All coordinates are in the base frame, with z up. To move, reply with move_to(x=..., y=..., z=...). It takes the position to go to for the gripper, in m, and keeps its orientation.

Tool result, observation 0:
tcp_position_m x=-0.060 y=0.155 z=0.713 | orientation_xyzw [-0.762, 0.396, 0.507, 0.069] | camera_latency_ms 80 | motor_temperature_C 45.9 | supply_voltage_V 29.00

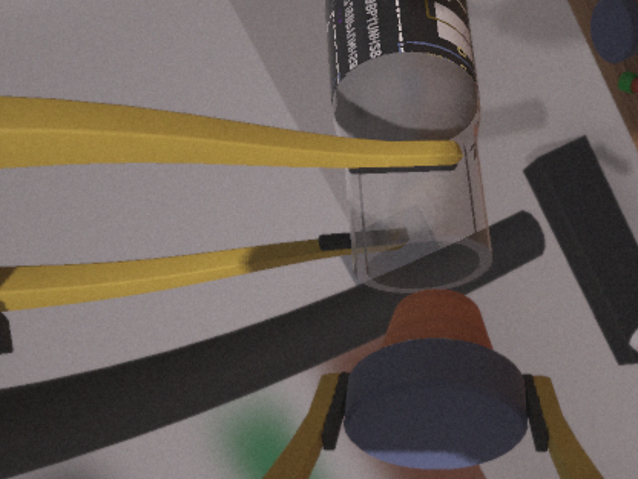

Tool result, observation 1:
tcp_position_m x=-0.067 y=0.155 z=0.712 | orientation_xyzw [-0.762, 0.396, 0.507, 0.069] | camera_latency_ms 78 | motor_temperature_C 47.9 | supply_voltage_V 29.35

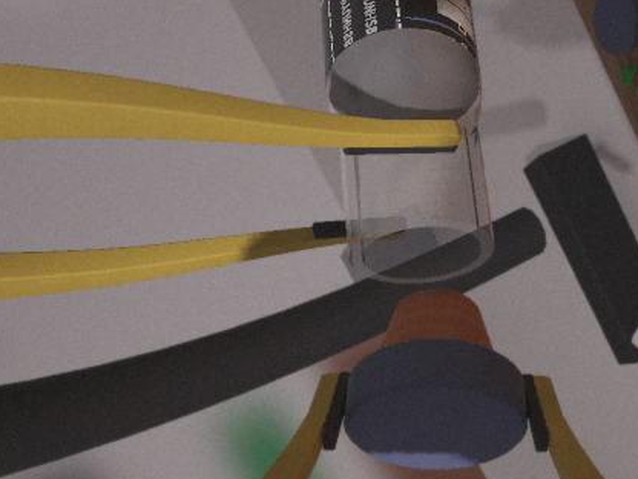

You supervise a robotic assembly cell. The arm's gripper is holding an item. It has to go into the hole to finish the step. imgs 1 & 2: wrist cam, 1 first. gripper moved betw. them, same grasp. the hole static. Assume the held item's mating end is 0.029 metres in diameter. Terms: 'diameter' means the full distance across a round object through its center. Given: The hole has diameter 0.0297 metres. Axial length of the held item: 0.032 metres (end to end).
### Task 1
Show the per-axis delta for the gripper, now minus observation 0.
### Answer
x=-0.007 y=0.000 z=-0.001

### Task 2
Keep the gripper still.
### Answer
move_to(x=-0.067, y=0.155, z=0.712)
